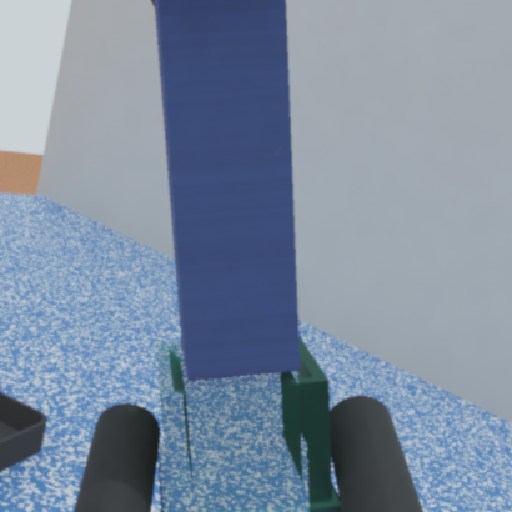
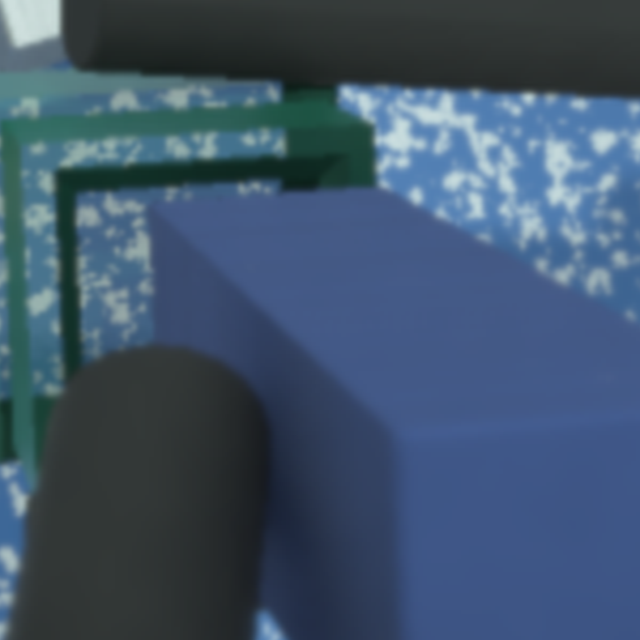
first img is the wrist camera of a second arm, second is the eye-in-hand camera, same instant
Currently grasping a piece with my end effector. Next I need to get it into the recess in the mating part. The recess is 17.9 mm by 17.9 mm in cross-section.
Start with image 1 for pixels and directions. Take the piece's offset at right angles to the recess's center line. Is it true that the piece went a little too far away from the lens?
No
